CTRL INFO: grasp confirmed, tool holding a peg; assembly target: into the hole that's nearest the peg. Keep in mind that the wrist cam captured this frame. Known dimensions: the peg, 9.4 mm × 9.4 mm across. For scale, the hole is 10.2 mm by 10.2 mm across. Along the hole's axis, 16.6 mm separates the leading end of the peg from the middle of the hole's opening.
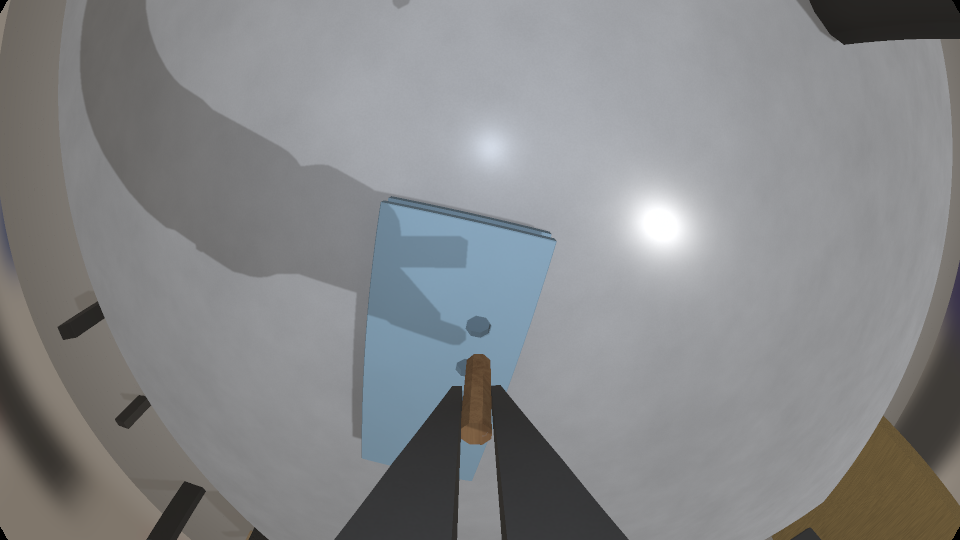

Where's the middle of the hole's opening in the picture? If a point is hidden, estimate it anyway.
(478, 327)

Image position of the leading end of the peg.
(478, 364)

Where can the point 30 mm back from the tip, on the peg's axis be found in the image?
(476, 413)

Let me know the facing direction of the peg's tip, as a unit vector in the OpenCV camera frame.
[0.02, -0.30, 0.96]

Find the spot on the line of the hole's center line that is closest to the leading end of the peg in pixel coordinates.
(477, 348)

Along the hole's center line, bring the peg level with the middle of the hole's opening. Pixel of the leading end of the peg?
(479, 341)

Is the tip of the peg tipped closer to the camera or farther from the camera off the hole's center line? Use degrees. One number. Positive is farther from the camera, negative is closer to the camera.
3

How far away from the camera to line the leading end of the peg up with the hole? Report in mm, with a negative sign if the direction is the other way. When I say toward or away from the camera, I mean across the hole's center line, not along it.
-7.4

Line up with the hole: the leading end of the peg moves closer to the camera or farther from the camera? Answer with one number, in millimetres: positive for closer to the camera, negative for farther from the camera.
7.4

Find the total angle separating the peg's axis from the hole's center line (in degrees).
3°
